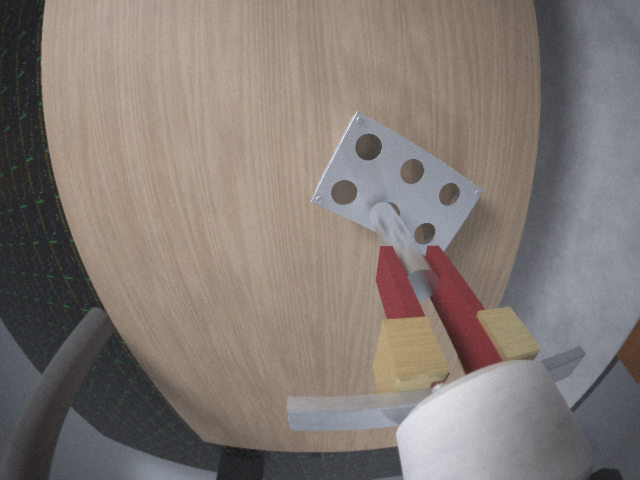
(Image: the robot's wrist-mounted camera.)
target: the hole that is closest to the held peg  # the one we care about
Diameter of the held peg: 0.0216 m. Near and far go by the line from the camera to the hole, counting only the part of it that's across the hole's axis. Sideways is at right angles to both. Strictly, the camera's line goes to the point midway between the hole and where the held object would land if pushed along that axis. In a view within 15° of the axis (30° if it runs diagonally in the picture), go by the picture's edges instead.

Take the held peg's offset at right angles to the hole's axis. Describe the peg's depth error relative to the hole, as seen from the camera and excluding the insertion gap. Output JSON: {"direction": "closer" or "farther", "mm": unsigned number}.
{"direction": "closer", "mm": 6.1}
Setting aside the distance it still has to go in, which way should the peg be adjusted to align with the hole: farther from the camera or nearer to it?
Farther
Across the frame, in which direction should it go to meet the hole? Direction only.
right
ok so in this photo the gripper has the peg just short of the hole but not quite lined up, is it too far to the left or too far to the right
too far to the left
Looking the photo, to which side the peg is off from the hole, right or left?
Left
